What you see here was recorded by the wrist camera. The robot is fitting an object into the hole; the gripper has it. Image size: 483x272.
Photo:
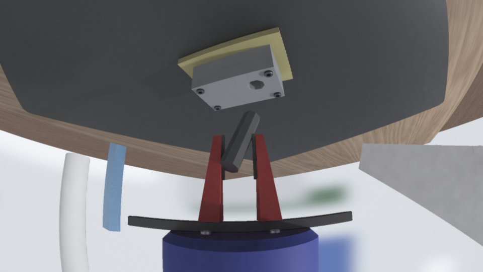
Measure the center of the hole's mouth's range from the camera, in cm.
16.4 cm
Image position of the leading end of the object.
(251, 117)
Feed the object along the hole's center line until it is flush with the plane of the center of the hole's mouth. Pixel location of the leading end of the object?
(248, 77)
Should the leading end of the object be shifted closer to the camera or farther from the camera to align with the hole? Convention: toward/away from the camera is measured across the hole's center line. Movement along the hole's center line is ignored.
farther
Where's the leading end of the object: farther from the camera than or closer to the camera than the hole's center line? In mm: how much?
12 mm closer
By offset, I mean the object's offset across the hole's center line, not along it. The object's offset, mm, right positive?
-5 mm
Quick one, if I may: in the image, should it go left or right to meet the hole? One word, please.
right
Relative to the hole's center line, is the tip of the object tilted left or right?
right
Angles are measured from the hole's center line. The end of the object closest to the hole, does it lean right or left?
It leans right.
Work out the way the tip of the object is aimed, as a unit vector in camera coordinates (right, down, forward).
[0.36, -0.72, 0.59]
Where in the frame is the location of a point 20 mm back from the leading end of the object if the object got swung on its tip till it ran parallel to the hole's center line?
(253, 145)
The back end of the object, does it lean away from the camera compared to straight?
No
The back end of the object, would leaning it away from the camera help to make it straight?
Yes
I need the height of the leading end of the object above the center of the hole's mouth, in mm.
33
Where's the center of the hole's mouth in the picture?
(256, 85)
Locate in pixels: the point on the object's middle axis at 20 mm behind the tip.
(241, 138)
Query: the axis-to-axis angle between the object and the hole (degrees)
29
